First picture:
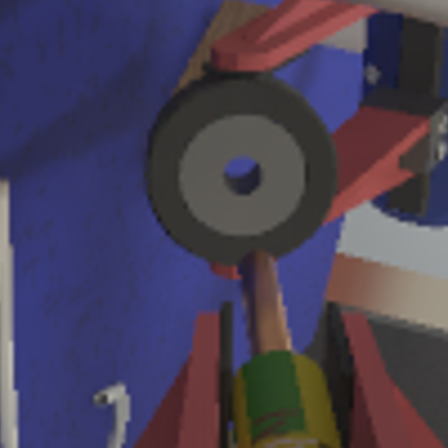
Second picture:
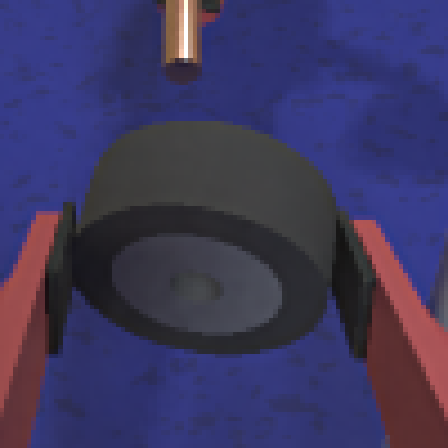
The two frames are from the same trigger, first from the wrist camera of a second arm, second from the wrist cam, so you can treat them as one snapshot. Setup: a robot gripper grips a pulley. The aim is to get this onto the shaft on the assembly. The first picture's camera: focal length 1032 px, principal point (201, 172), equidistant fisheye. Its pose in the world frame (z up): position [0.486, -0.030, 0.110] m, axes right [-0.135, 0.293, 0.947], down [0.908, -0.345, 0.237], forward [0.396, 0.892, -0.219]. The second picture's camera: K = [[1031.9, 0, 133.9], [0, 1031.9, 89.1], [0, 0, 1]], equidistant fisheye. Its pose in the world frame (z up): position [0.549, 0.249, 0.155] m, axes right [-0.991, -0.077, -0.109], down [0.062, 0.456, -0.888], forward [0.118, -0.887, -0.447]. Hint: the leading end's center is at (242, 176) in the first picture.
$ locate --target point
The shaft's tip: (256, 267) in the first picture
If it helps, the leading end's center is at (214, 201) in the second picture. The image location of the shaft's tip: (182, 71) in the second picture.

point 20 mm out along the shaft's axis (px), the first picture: (246, 210)
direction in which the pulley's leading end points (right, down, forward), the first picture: [0.03, 0.24, -0.97]
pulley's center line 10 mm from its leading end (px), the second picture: (201, 260)
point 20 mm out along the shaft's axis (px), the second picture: (181, 174)
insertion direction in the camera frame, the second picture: [0.04, -0.72, 0.69]
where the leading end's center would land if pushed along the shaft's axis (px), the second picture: (211, 74)
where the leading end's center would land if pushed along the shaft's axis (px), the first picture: (254, 241)

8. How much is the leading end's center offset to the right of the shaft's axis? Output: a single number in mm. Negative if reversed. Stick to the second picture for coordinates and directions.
4.5

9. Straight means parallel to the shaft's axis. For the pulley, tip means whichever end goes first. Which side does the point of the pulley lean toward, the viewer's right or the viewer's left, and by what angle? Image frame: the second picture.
The viewer's right, 10°

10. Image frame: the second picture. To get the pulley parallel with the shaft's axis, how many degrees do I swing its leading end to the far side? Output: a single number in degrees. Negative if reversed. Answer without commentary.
-1

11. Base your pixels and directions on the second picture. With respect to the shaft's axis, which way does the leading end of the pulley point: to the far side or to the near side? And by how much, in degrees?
1° to the far side
